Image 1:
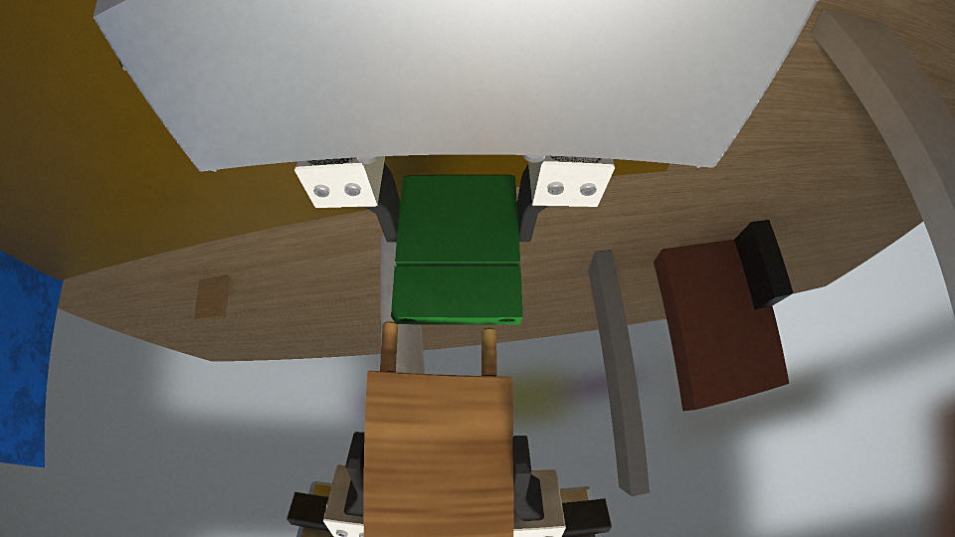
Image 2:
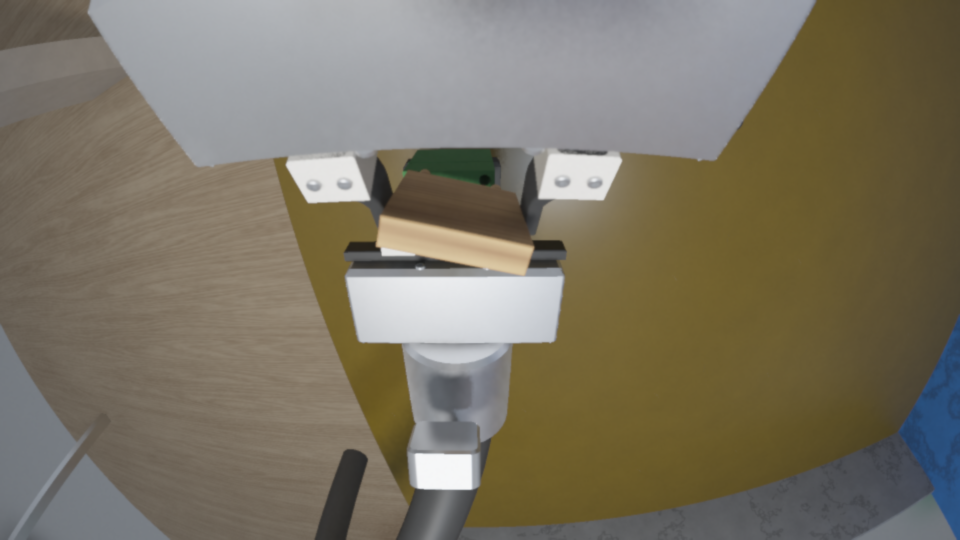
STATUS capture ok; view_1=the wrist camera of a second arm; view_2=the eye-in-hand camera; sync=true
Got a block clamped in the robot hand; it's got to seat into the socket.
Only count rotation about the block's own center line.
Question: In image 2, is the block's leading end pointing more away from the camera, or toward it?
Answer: away
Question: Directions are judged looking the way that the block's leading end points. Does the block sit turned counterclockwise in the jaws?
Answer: no
